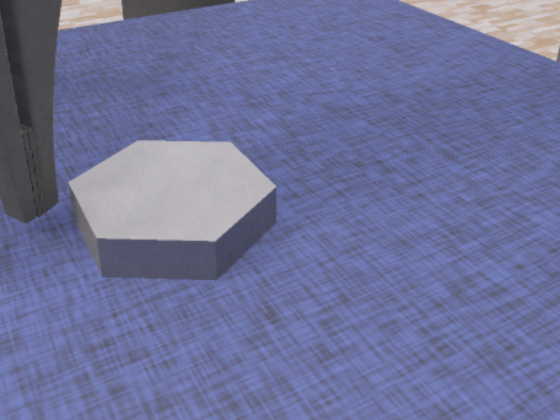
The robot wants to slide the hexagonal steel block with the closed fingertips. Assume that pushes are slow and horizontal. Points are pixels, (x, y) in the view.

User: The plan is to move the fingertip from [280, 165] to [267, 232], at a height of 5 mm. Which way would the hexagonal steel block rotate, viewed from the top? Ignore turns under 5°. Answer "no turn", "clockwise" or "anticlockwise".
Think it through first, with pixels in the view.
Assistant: In the view, it goes mostly down.
The center of mass is at [173, 202]. Projected to the push's height, it's at [173, 207].
The push's line passes right of the center of mass.
Pushing down, right of the center of mass, turns it clockwise.
Answer: clockwise
